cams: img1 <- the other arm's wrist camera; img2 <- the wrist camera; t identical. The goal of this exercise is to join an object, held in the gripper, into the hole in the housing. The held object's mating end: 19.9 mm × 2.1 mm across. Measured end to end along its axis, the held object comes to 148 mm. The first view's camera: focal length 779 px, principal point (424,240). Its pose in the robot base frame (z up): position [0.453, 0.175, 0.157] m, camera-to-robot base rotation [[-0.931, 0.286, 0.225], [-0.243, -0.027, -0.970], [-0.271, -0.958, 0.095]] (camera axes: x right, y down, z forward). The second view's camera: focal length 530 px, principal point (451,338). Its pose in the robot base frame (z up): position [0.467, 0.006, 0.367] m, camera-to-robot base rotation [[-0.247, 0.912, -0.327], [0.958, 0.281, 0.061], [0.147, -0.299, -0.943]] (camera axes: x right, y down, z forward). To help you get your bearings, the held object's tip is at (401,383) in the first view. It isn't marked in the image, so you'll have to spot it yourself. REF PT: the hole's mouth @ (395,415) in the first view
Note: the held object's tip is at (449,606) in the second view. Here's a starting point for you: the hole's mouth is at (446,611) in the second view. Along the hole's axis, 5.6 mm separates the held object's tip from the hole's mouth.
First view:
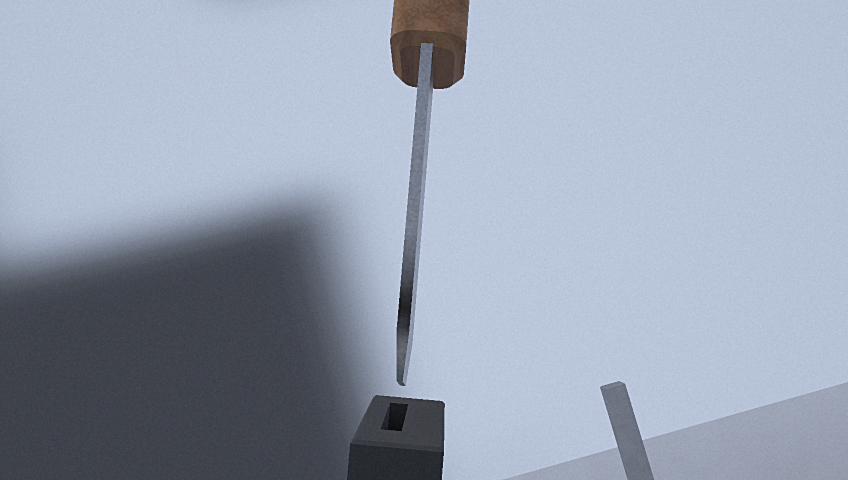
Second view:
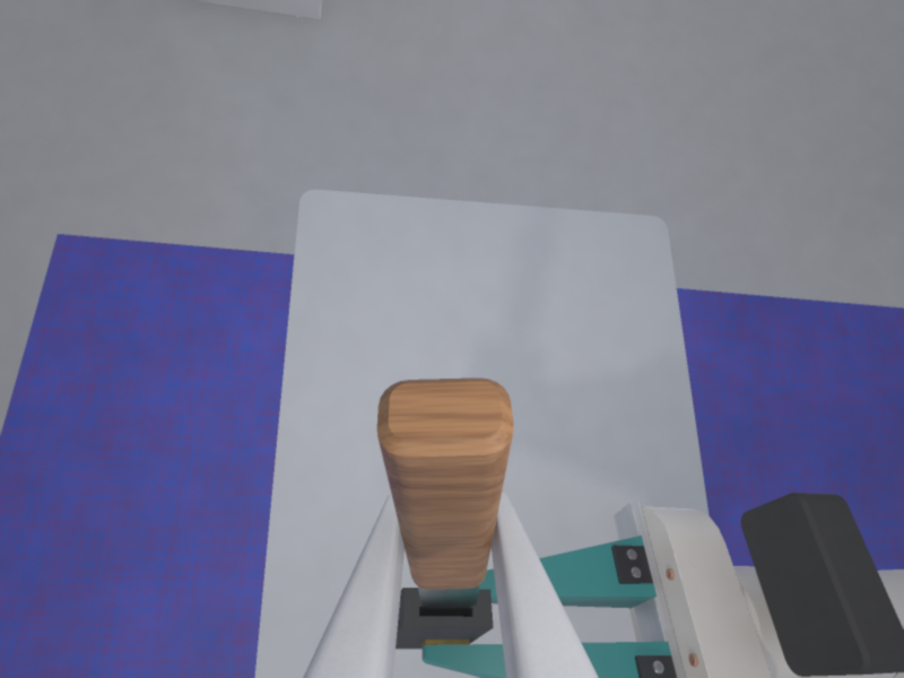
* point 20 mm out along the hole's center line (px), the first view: (405,299)
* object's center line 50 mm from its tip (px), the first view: (423,112)
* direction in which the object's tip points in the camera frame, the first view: [-0.08, 0.97, -0.23]
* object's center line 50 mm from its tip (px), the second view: (448,572)
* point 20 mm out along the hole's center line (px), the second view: (458,599)
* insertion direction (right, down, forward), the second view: [-0.23, 0.61, 0.76]
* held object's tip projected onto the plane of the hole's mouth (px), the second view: (446,610)
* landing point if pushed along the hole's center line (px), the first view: (398,416)
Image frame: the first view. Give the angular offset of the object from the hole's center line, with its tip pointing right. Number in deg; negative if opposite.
0
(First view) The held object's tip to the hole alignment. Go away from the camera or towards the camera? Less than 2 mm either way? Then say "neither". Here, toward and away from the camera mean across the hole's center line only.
neither
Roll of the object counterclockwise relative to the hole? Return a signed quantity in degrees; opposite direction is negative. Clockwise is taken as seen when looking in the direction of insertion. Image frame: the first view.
0
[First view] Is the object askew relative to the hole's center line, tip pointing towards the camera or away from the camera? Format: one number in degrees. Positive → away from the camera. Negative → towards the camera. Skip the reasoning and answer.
-13
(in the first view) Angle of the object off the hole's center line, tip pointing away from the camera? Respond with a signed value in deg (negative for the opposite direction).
-13
